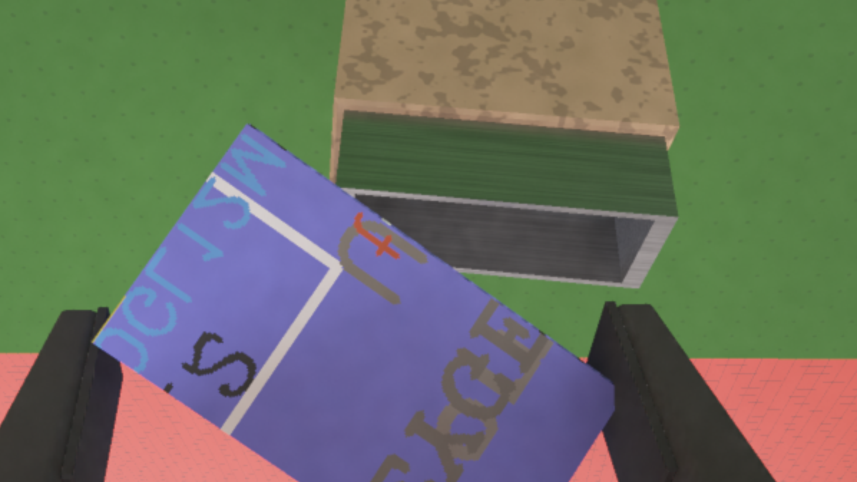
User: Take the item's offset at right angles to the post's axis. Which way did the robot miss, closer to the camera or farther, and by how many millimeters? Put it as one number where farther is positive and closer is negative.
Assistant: -13.4 mm
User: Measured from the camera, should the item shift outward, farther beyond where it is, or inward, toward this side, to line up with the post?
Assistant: Outward
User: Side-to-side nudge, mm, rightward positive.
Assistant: 10.0 mm
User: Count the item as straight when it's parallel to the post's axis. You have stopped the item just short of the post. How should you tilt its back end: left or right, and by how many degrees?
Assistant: Right, 31.8°
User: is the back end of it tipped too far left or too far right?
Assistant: left
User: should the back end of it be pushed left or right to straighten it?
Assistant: right
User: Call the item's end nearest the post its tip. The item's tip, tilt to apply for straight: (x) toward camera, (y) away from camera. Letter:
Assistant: y
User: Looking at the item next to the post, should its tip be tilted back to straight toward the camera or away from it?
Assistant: Its tip should be tilted back away from the camera.
